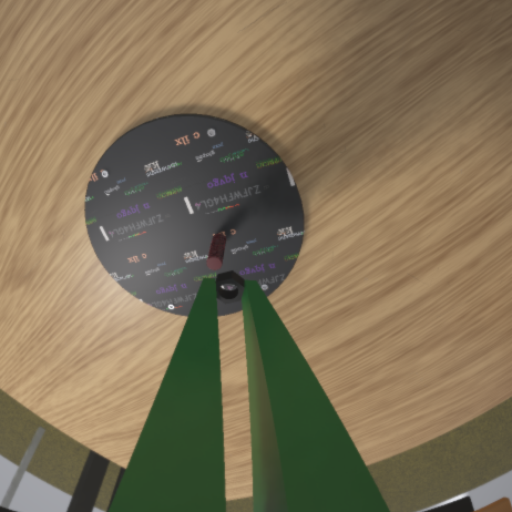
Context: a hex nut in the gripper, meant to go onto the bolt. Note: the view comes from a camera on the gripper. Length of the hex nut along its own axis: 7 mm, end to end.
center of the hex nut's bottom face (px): (229, 282)
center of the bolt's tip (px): (214, 263)
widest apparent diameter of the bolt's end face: 16 px
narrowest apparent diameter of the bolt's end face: 13 px
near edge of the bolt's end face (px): (215, 257)
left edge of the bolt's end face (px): (206, 262)
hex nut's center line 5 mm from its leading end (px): (228, 289)
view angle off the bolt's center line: 32°
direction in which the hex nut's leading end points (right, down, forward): [0.14, -0.57, 0.81]
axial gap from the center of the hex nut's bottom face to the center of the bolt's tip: 11.5 mm
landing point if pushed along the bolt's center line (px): (231, 269)
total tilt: 2°
